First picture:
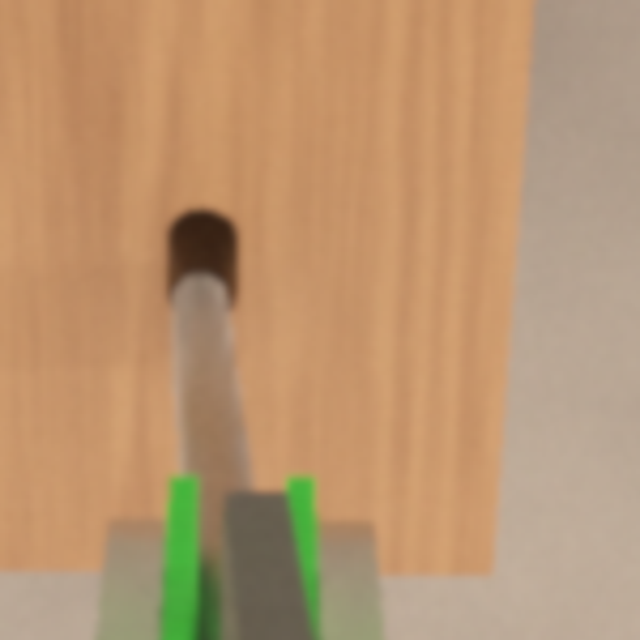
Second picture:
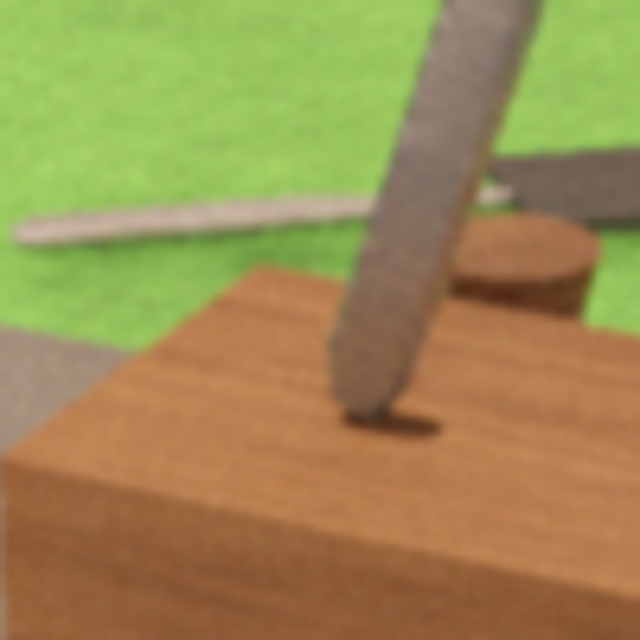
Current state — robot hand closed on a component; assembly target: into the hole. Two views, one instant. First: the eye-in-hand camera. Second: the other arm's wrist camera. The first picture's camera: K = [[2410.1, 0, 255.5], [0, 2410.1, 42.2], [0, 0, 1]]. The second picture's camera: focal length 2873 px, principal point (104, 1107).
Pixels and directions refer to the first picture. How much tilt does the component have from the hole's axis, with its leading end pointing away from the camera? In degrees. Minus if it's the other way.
+17
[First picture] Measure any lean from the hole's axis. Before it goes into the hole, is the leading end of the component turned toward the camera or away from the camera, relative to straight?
away
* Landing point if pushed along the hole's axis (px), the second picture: (354, 414)
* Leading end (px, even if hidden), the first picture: (198, 316)
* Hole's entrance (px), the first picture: (202, 266)
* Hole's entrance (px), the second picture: (390, 423)
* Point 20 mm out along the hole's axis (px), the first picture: (195, 436)
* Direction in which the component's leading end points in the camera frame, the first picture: [-0.05, -0.17, 0.98]
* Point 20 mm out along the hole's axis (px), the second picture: (403, 195)
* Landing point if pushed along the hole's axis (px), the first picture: (198, 309)
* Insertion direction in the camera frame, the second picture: [0.01, 0.80, 0.60]
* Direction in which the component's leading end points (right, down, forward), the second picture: [-0.23, 0.66, 0.72]
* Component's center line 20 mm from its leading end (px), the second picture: (424, 202)
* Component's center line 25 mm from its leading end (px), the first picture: (210, 433)
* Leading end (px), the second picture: (355, 405)
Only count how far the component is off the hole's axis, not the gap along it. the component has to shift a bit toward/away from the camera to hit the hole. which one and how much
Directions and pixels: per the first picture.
toward, 4 mm
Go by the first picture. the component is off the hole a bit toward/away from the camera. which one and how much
away, 4 mm
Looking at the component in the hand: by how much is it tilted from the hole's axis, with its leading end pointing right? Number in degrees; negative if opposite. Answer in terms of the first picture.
-2
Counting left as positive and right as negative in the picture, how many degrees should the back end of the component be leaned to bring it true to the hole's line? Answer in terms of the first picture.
2°
